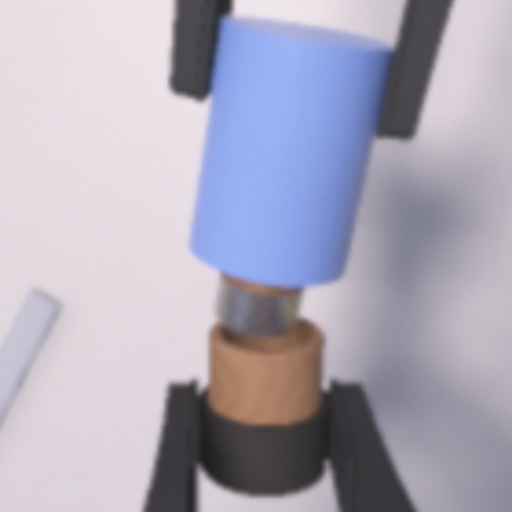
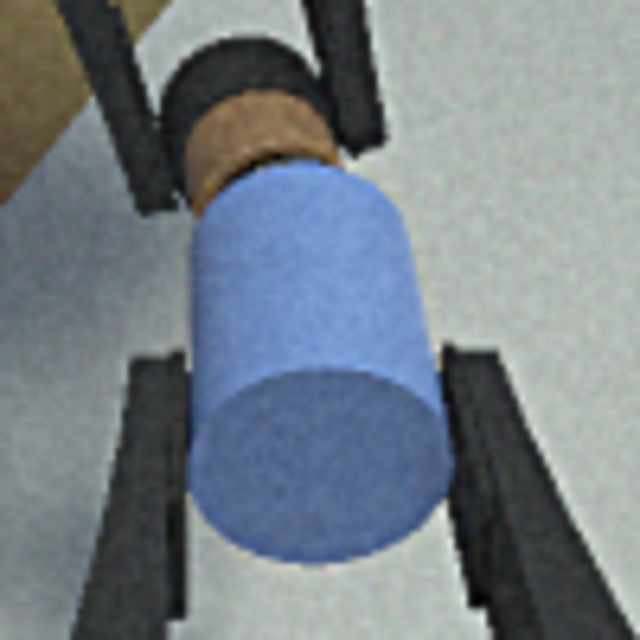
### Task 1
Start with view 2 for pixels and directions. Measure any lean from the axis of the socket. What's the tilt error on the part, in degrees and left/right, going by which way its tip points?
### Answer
8° right
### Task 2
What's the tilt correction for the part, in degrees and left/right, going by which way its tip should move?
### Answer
8° left
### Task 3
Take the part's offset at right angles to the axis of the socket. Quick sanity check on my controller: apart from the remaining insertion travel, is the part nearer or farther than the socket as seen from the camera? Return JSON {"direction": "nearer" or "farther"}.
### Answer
{"direction": "nearer"}
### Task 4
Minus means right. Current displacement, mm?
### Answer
-2.2 mm
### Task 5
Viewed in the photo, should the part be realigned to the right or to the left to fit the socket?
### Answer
Left
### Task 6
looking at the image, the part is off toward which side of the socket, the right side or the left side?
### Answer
the right side
